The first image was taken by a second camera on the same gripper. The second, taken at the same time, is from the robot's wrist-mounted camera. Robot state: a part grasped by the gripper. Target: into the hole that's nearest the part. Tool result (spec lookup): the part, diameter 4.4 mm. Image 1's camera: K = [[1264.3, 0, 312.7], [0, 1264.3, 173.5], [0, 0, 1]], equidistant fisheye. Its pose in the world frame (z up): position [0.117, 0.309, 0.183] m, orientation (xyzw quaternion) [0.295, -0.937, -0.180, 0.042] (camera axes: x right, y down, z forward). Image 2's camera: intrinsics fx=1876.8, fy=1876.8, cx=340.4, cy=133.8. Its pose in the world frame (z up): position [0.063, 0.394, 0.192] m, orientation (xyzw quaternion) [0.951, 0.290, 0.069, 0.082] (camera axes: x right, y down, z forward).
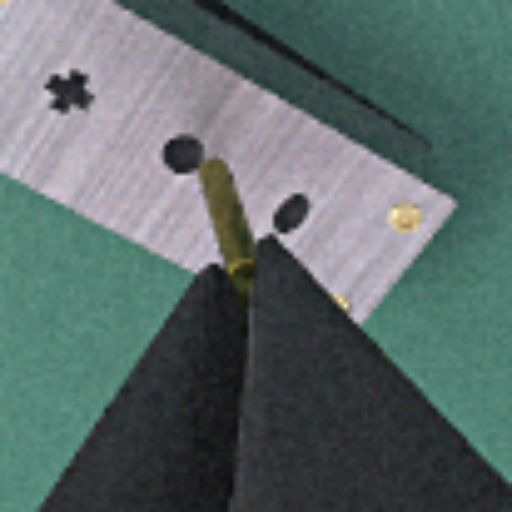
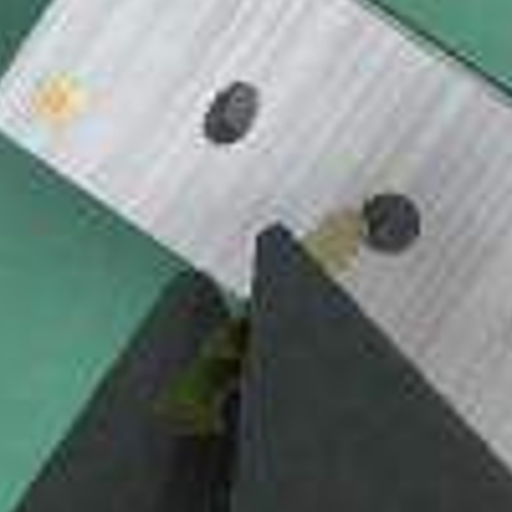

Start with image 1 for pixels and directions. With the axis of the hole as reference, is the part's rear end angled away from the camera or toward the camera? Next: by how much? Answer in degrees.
Toward, 1.8°
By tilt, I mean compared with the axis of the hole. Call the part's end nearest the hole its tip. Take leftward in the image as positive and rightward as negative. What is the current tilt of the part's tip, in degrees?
4.3°
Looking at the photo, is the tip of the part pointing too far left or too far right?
It's pointing too far left.
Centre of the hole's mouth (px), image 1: (183, 154)
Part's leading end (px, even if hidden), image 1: (213, 171)
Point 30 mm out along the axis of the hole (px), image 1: (194, 272)
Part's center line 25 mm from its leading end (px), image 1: (242, 263)
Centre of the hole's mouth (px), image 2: (389, 223)
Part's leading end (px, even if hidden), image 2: (345, 229)
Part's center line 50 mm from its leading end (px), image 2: (229, 366)
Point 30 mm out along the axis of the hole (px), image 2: (368, 276)
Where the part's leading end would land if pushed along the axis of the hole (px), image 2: (349, 221)
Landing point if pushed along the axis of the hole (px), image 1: (211, 154)
